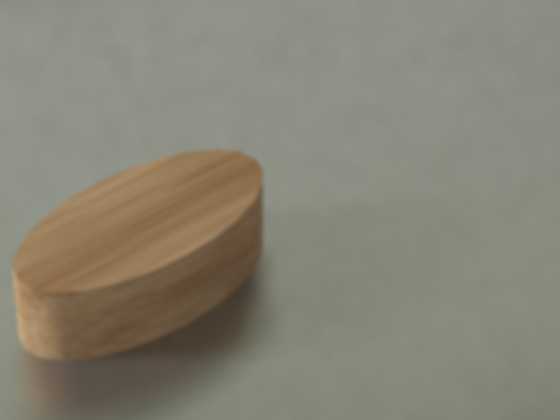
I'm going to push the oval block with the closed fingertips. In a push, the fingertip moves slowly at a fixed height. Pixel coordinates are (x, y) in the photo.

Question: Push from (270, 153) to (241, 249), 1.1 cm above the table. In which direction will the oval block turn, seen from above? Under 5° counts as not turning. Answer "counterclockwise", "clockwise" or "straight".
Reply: clockwise
